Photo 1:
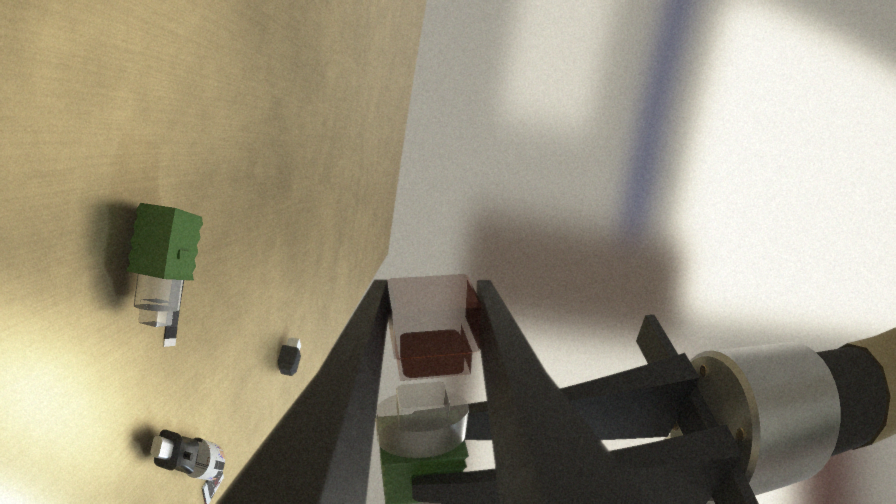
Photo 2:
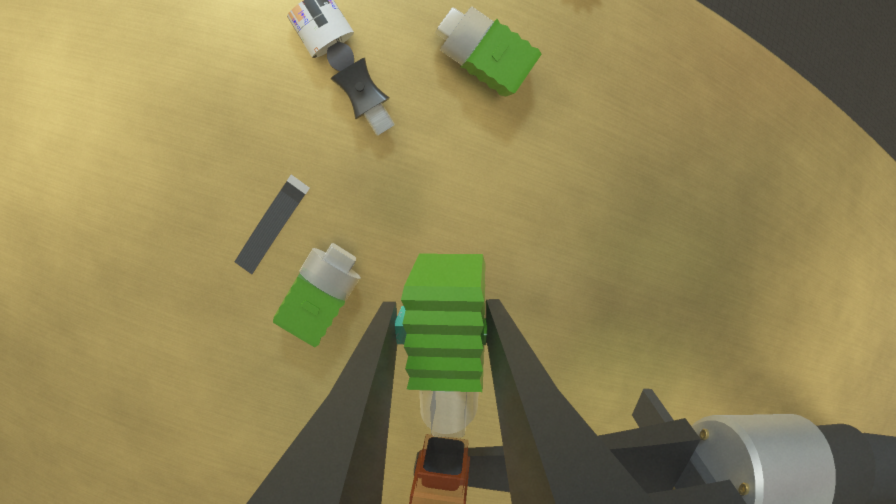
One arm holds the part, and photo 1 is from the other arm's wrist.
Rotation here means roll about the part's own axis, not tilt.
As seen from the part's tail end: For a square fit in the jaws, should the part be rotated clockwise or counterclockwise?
counterclockwise
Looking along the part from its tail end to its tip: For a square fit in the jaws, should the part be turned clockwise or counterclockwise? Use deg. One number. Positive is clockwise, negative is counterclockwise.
-6.2
